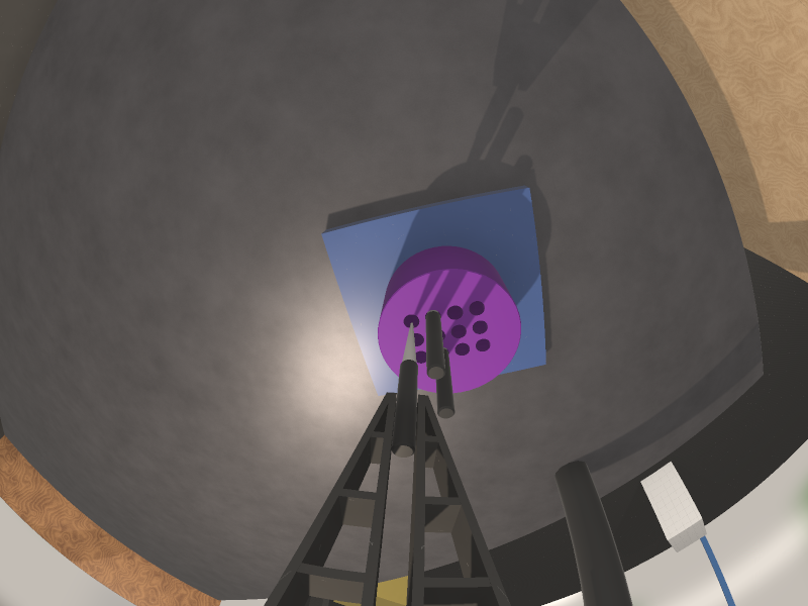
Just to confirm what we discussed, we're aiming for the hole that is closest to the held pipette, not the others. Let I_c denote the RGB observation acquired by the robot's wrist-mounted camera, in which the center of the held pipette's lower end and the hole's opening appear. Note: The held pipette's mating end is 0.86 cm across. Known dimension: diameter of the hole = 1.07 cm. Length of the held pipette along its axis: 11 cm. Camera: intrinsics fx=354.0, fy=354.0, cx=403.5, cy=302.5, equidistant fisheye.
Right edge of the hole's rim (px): [419, 321]
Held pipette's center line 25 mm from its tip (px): [410, 343]
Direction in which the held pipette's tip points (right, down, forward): [0.05, -0.43, 0.90]
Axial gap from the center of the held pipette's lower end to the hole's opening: 2 mm
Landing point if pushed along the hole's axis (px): [411, 322]
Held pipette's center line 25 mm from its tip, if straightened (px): [410, 343]
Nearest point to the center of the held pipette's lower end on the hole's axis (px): [411, 322]

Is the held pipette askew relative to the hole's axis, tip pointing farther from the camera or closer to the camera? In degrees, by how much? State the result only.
0°

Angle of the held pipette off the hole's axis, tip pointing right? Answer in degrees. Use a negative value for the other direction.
0

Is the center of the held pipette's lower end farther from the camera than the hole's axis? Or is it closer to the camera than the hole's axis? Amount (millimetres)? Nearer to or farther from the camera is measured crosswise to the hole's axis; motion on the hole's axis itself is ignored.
1 mm farther
